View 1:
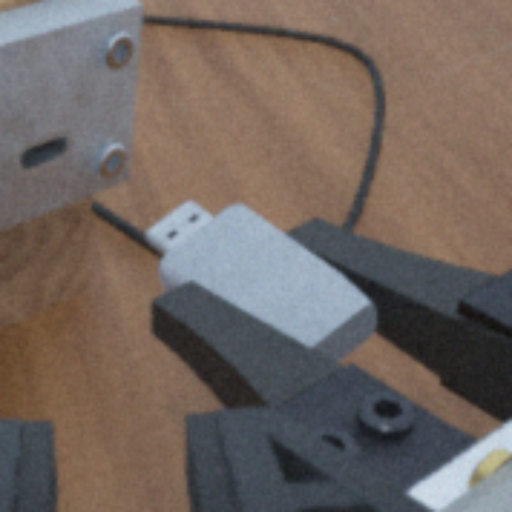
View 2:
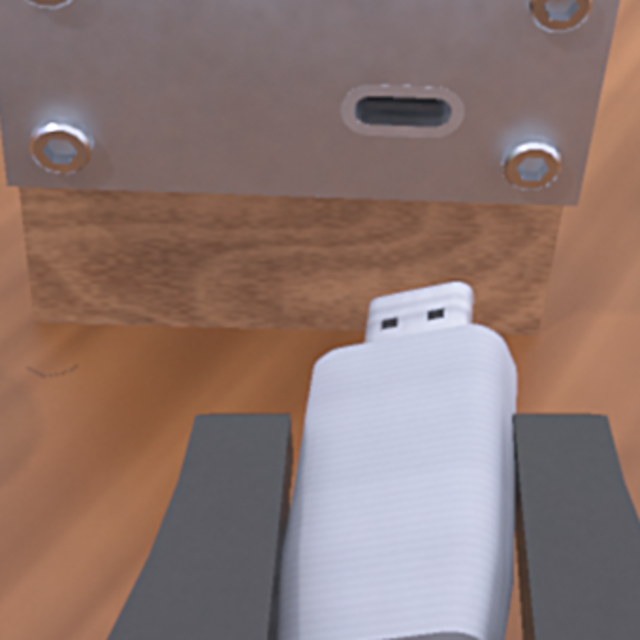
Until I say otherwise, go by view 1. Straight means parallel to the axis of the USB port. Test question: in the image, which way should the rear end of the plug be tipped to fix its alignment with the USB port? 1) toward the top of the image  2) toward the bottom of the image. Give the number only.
1
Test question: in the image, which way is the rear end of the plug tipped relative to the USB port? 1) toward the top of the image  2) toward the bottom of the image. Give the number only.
2
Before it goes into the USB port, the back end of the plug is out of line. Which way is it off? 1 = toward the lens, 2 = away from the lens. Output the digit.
1
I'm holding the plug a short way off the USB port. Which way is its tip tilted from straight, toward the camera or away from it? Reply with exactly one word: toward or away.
away
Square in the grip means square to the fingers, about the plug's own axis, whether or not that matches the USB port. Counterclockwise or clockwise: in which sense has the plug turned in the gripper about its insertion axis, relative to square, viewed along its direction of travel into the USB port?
Counterclockwise
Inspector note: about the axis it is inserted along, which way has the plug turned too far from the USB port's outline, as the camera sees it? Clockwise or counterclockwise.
counterclockwise
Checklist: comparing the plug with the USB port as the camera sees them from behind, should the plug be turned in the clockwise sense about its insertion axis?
Yes
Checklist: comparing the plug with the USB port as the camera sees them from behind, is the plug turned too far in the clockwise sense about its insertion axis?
No
